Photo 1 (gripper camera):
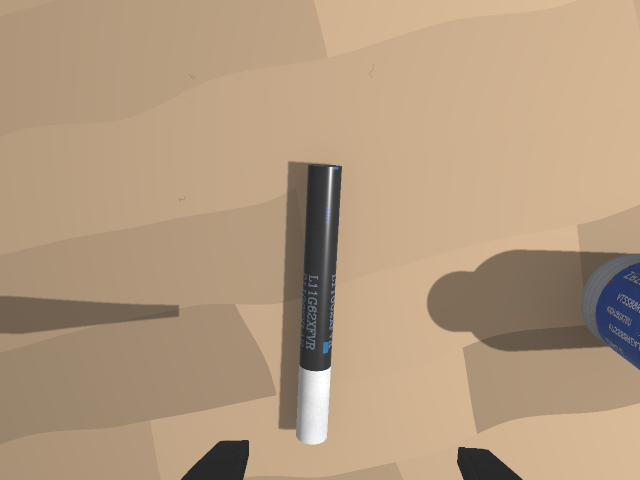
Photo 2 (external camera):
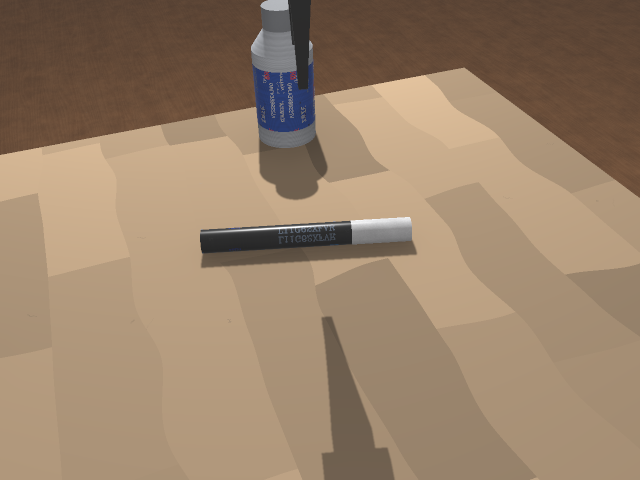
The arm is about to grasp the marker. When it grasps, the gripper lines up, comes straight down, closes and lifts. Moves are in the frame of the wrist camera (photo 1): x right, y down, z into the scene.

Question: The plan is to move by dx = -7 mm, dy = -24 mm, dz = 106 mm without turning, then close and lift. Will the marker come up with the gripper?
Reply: No.

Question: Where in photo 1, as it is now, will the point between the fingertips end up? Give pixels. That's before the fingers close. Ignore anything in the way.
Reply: (324, 312)

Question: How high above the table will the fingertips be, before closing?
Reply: 16 mm
